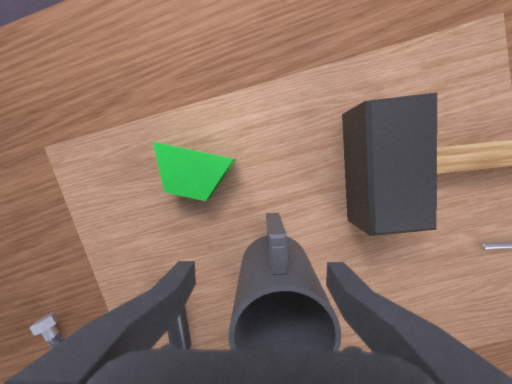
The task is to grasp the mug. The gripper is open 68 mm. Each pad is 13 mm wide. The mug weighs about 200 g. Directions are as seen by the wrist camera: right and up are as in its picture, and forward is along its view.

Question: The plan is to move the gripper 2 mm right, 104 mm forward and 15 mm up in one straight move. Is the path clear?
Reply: No

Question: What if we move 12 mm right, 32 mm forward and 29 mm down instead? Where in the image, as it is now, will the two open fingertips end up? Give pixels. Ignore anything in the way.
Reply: (227, 298) and (329, 299)

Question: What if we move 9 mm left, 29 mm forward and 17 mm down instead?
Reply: (194, 283) and (298, 284)
